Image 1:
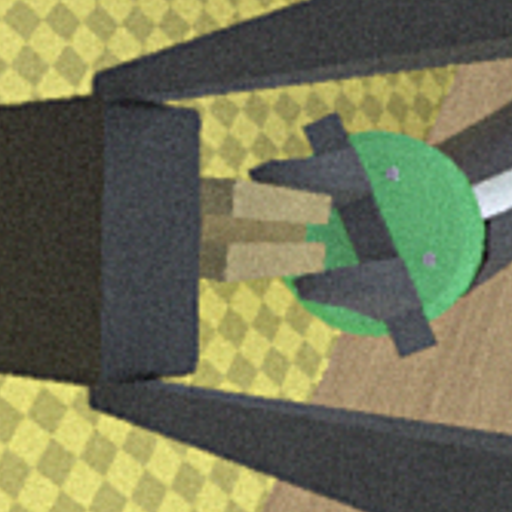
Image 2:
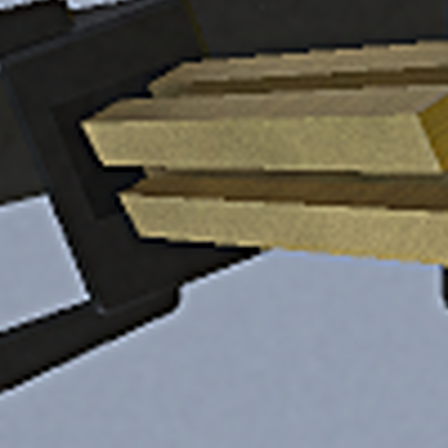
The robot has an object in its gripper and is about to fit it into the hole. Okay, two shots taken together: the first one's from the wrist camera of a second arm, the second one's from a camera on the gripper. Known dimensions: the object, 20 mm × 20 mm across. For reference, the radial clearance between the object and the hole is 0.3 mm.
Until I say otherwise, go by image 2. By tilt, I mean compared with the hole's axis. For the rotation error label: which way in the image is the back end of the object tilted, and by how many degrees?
Right, 20.6°
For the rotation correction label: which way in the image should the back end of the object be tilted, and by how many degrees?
Left, 20.6°
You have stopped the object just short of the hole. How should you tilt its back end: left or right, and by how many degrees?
Left, 20.6°
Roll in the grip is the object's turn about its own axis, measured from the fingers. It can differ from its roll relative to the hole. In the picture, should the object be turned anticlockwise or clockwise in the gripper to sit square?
clockwise
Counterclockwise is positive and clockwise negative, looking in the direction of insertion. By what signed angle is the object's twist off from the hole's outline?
+5.8°
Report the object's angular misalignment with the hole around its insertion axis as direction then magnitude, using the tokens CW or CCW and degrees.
CCW 5.8
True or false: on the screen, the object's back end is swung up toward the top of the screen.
True
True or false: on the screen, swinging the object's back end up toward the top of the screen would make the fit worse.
True
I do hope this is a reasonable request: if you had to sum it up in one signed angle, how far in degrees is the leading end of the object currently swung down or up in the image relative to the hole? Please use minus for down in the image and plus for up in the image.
-7.1°
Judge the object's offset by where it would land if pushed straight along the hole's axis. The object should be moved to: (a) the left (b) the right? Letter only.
a
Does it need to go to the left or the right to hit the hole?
left
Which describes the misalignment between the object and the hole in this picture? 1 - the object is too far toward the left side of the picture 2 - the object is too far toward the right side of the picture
2
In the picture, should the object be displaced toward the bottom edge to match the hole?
Yes
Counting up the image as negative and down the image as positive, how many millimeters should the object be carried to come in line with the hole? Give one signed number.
+1 mm
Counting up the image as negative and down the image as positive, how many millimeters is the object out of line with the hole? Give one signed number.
-1 mm
